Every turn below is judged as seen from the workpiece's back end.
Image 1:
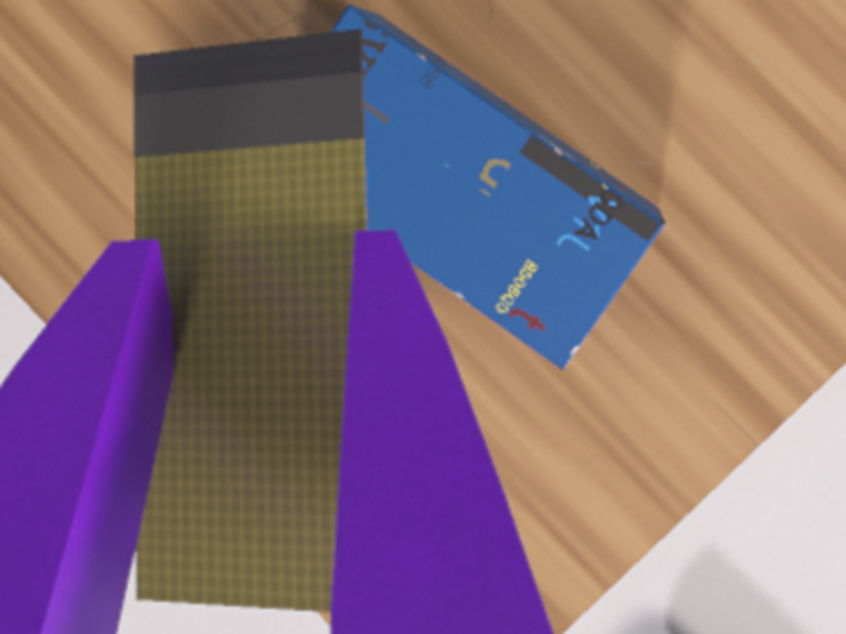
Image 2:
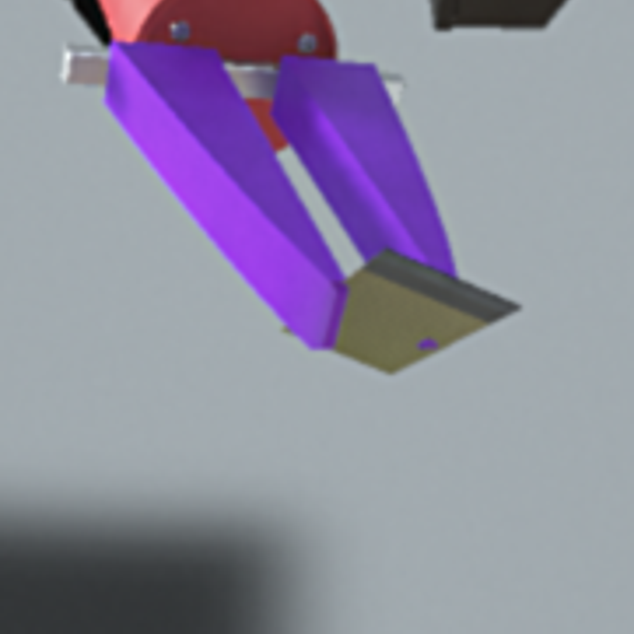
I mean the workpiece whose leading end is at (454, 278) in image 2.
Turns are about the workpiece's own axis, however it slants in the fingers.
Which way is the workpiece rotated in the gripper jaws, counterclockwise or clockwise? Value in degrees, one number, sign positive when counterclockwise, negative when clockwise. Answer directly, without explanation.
22
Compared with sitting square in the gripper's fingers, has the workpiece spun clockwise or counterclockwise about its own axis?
Counterclockwise
